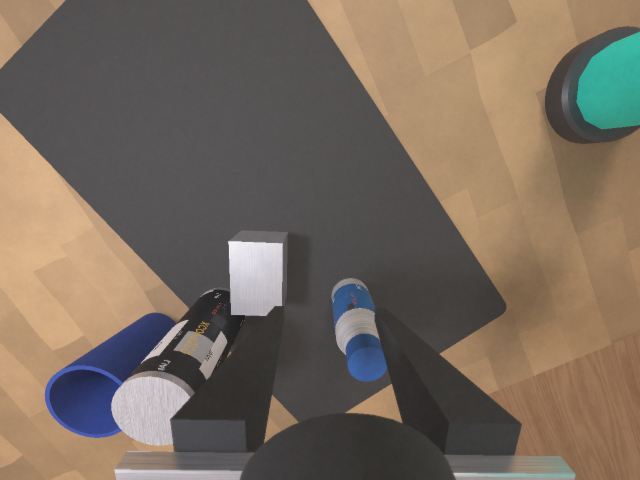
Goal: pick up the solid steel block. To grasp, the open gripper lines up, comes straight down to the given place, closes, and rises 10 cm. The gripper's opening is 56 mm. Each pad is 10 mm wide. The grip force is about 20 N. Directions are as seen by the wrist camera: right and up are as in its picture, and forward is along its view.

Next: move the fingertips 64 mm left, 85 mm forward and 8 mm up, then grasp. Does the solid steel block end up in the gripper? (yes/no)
yes

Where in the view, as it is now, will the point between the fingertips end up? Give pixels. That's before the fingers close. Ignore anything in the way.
(256, 280)

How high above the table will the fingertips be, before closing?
38 mm

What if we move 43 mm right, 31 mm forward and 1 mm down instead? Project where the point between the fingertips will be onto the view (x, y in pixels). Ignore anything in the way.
(388, 303)

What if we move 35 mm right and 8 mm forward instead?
(382, 309)

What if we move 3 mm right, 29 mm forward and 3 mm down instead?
(332, 306)

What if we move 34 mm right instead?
(384, 312)
